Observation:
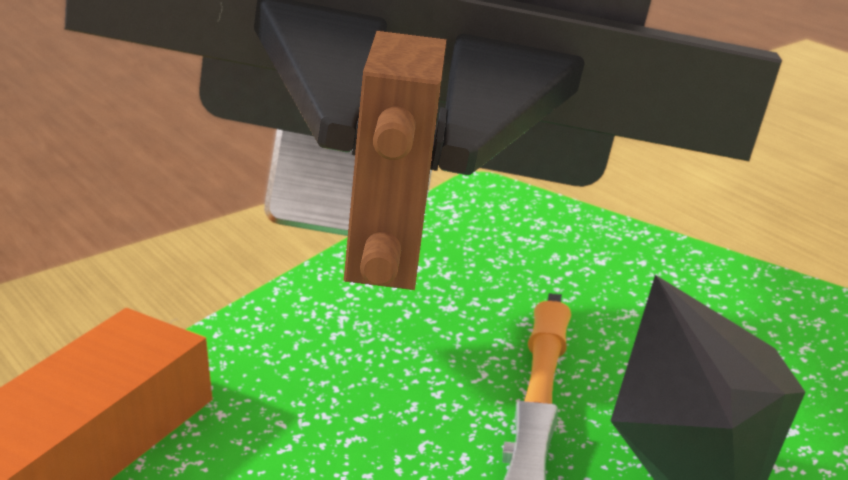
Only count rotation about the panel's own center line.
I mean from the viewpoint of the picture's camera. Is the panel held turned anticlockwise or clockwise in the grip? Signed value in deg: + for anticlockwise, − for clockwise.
4.0
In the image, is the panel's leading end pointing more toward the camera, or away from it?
toward
